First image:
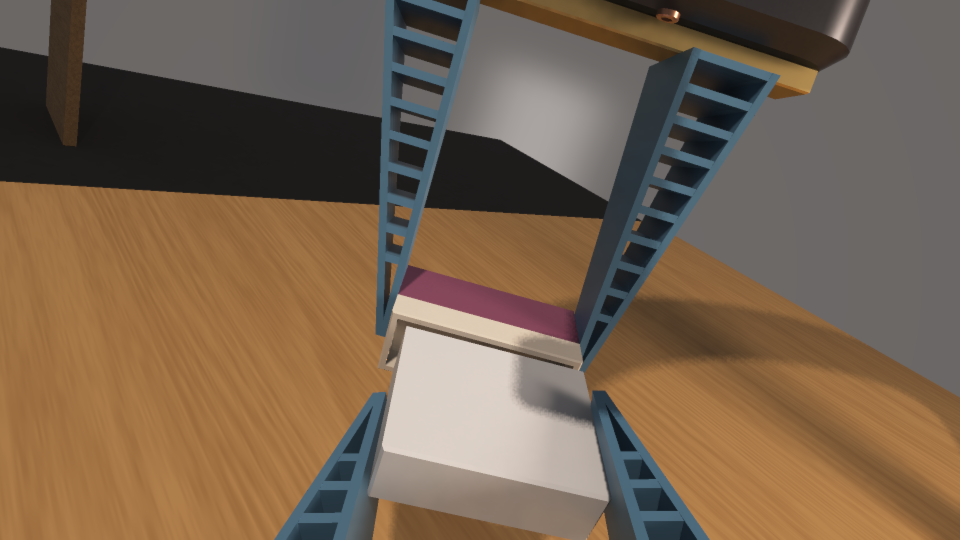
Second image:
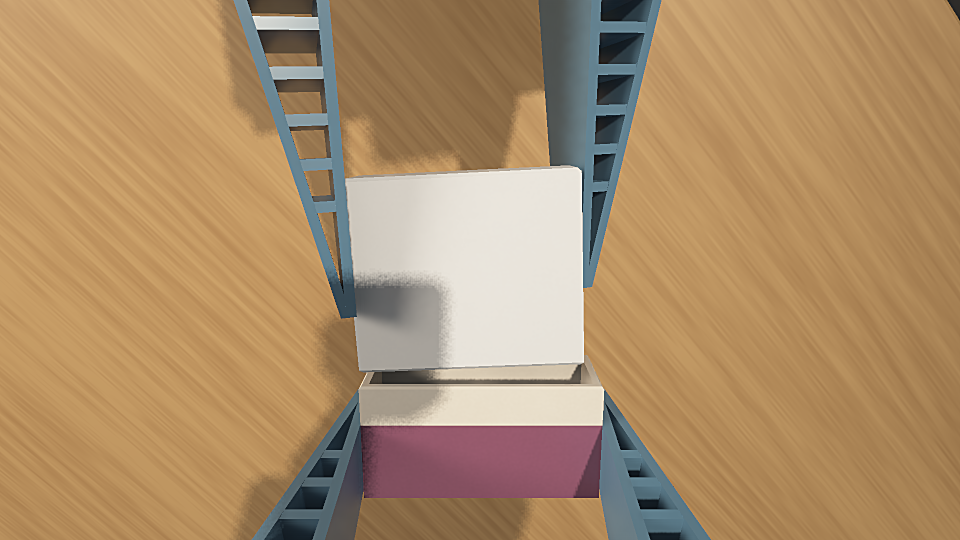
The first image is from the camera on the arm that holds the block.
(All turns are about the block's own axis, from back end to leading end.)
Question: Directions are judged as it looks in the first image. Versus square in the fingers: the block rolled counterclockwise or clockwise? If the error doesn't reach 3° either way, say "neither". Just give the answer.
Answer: Clockwise
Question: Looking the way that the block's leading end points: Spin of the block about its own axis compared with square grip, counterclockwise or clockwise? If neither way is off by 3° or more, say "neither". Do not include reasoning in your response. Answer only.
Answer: Clockwise
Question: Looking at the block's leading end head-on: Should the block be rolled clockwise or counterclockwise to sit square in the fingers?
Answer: Clockwise
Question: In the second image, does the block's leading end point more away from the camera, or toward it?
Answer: Away
